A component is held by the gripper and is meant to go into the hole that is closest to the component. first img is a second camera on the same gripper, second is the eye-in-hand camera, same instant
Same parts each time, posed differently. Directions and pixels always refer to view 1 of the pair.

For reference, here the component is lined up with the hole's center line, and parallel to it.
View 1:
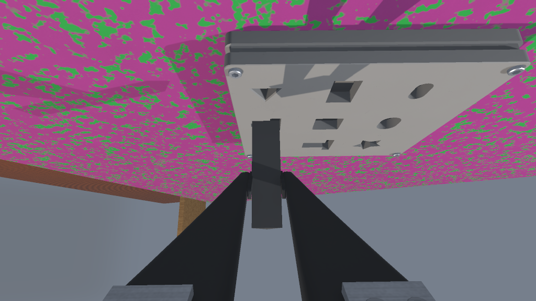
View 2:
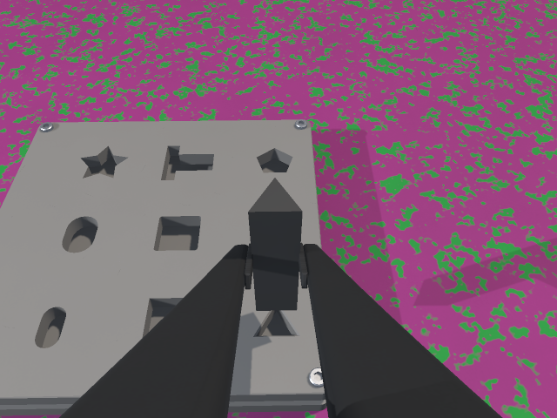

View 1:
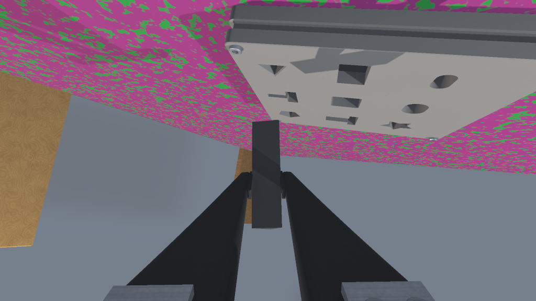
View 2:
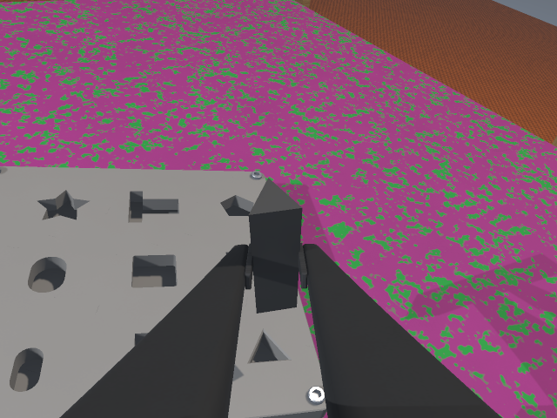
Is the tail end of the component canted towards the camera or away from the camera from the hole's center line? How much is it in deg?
towards, 11 degrees
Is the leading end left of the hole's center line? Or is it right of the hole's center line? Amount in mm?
right, 2 mm
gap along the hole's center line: 32 mm

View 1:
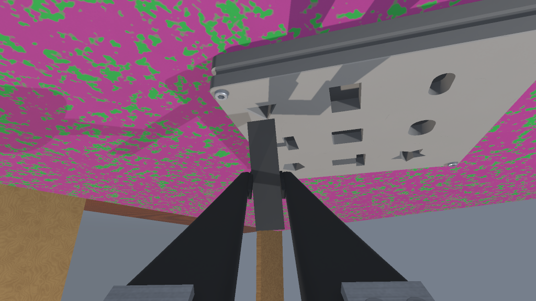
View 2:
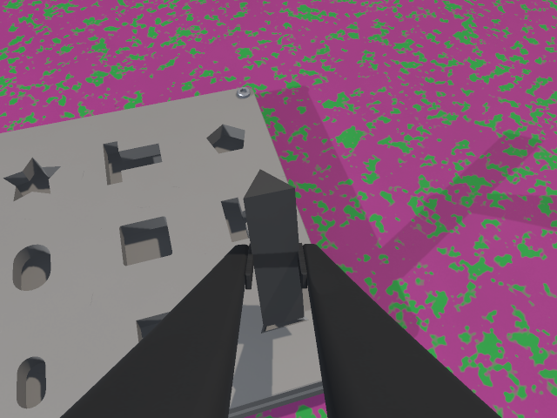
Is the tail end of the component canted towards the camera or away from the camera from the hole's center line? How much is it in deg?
away, 17 degrees
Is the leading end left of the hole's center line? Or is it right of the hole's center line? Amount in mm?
0 mm
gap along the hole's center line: 8 mm
